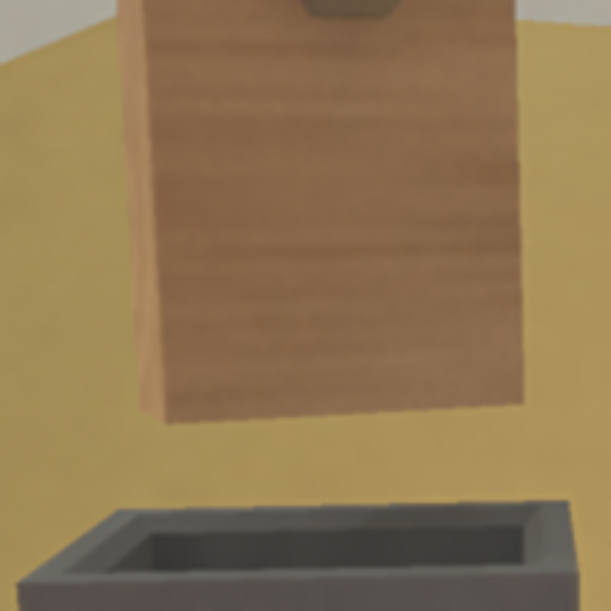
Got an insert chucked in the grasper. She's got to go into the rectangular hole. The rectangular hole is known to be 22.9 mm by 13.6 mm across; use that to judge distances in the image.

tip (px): (328, 407)
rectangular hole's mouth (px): (321, 537)
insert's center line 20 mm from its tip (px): (313, 49)
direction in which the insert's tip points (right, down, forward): [0.03, 0.99, 0.14]
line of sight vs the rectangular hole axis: 78 degrees
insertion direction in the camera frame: [0.03, 0.98, 0.18]
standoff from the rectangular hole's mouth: 7 mm
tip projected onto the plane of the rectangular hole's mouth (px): (333, 525)
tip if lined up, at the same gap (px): (315, 415)
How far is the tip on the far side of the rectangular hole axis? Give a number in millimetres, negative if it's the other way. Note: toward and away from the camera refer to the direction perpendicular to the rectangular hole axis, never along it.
3
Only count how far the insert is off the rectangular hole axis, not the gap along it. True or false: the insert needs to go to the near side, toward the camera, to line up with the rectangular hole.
True
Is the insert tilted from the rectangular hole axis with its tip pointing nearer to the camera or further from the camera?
nearer
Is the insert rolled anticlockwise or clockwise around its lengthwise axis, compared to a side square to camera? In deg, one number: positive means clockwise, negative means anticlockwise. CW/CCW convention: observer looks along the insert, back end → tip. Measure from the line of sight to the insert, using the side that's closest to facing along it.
-14
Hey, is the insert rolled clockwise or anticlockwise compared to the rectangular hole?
anticlockwise
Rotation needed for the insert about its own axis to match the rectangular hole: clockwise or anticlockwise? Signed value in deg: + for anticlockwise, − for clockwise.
-22
